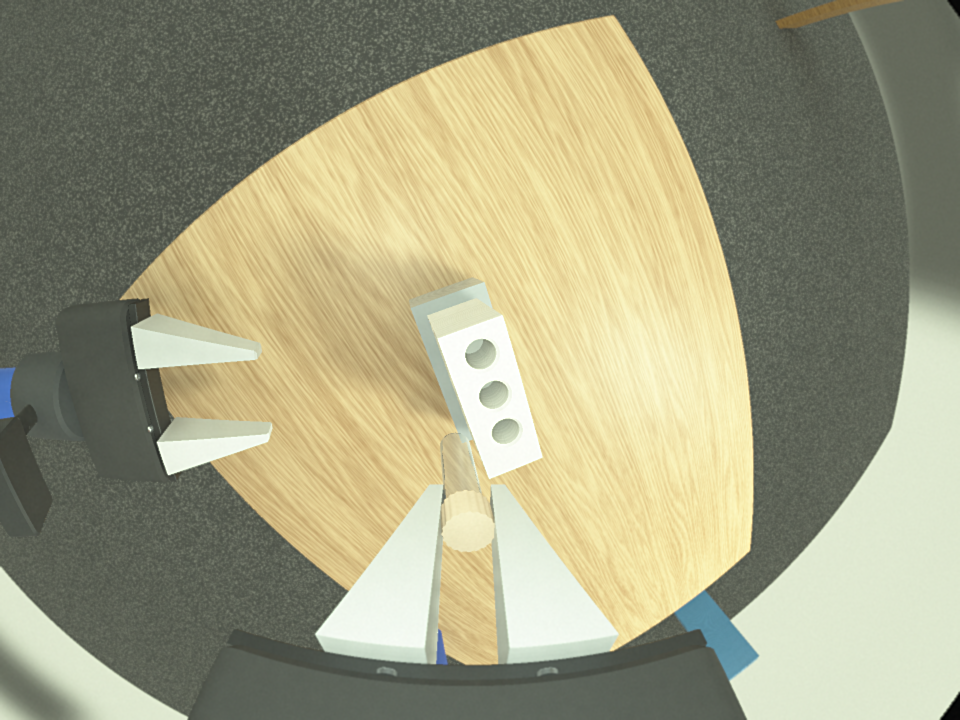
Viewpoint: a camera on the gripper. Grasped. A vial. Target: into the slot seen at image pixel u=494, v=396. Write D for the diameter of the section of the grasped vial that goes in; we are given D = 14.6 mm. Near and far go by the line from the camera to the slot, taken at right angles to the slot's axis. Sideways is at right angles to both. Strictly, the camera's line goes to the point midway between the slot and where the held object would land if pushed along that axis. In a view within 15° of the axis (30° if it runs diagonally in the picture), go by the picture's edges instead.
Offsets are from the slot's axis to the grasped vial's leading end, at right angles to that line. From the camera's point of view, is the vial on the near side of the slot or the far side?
The far side.

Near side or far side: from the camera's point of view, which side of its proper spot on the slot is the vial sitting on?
Far side

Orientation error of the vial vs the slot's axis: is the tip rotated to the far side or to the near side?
Far side

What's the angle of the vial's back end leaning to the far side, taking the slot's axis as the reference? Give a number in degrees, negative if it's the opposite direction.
-5.2
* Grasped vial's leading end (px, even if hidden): (454,445)
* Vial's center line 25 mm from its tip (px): (458,471)
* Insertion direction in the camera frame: [-0.19, -0.28, 0.94]
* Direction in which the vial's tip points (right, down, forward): [-0.10, -0.23, 0.97]
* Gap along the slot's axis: 7.3 mm
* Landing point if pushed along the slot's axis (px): (452,438)
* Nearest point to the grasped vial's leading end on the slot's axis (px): (498,402)
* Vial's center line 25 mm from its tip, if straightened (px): (463,474)
